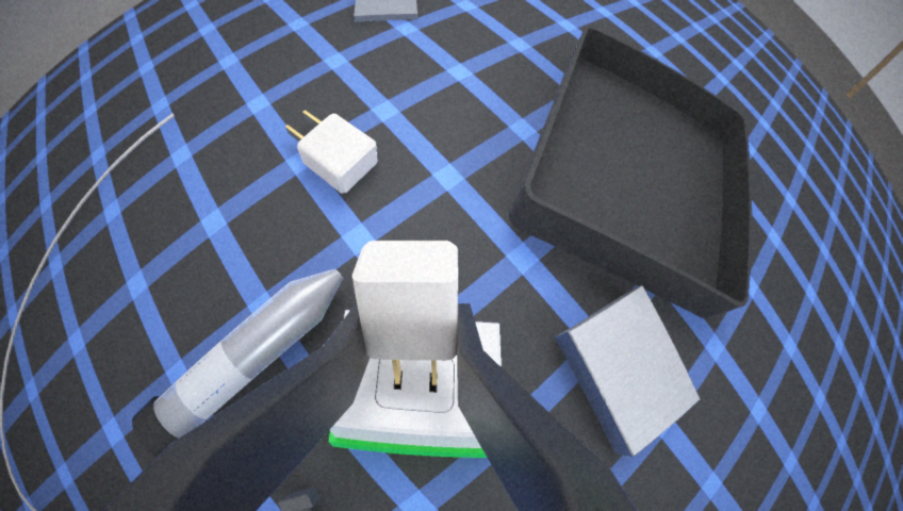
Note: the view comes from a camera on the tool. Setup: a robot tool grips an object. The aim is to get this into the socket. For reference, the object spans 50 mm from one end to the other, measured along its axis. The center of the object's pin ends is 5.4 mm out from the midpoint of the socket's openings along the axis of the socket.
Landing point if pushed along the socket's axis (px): (416, 383)
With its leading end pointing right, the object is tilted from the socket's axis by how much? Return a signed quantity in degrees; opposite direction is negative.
8
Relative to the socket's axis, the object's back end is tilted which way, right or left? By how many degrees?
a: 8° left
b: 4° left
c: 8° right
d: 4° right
a
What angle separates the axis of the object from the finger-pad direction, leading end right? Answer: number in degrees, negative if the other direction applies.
0
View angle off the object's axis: 40°
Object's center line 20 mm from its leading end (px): (412, 337)
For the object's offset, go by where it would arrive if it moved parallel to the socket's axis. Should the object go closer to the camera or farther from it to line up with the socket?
Farther
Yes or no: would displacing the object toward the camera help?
No
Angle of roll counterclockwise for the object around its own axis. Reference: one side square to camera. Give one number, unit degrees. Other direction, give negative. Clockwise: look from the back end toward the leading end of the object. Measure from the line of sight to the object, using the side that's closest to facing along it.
-8
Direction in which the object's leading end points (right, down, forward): [0.00, 0.85, 0.53]
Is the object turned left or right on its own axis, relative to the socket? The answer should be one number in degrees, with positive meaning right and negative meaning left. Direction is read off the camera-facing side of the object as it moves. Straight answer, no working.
0
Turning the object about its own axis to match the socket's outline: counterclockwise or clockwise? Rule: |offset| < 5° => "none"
none
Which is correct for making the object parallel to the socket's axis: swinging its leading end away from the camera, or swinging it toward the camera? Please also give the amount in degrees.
Away, 19°
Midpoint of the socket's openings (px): (415, 381)
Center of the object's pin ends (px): (416, 378)
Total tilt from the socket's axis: 20°
